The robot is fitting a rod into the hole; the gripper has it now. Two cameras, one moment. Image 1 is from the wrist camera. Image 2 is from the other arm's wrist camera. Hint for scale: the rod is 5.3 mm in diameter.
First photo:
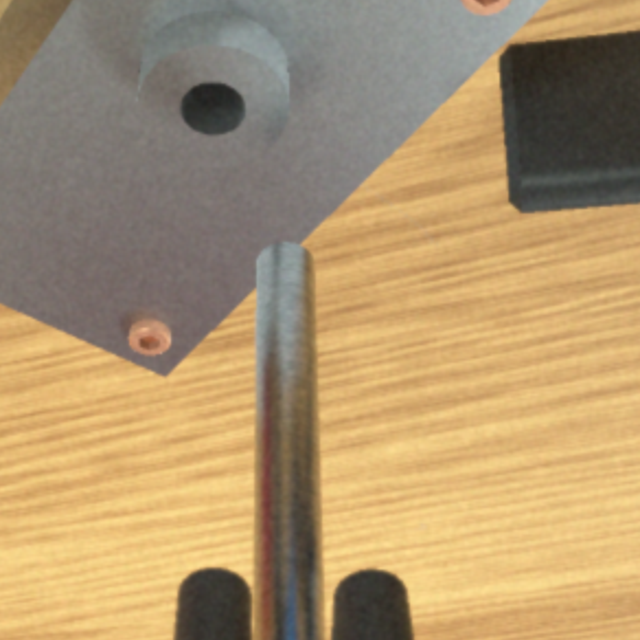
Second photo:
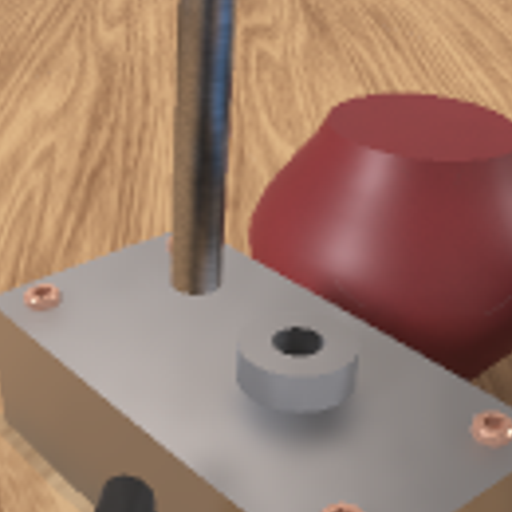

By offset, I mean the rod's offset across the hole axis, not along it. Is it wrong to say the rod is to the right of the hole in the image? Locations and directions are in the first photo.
No
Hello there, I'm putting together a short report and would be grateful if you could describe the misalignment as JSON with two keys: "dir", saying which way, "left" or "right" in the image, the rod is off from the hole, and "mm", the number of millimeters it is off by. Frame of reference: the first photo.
{"dir": "right", "mm": 6.8}
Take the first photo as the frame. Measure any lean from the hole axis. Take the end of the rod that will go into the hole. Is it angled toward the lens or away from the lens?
Away from the lens
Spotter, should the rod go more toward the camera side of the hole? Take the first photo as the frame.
Yes
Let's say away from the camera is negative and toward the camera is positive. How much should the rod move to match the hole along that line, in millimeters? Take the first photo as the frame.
+9.6 mm
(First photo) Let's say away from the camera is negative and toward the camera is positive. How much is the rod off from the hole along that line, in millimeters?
-9.6 mm
